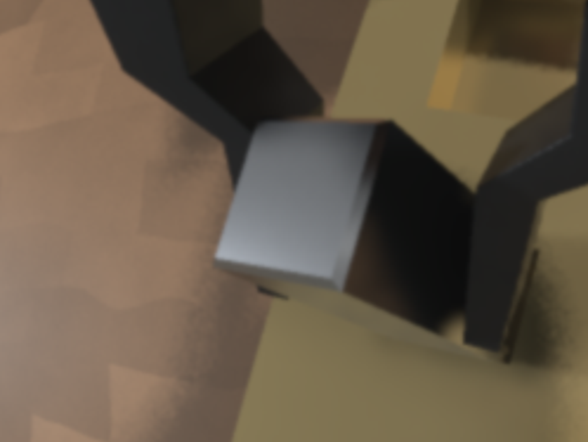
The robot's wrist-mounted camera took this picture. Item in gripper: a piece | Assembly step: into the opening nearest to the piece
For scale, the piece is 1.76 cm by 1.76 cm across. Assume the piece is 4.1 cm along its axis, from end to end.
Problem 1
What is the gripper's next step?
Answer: Swing the piece's tail end 12° right and 4° toward the bottom of the picture, pivoting on its tip. Move the piece 0.8 mm toward the top of the picture. Then guide it straight in.

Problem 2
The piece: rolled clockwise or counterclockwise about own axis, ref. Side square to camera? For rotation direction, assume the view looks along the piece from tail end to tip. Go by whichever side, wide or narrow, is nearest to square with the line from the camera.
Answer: counterclockwise
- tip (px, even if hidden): [462, 293]
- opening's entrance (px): [468, 293]
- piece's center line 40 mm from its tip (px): [299, 197]
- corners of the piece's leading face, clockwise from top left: [430, 236], [524, 250], [497, 356], [403, 335]
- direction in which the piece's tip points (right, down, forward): [0.49, 0.21, 0.84]
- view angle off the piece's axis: 29°
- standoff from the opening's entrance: 3.7 mm
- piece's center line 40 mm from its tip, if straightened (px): [374, 208]
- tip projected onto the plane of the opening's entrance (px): [467, 298]
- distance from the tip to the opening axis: 0.9 mm
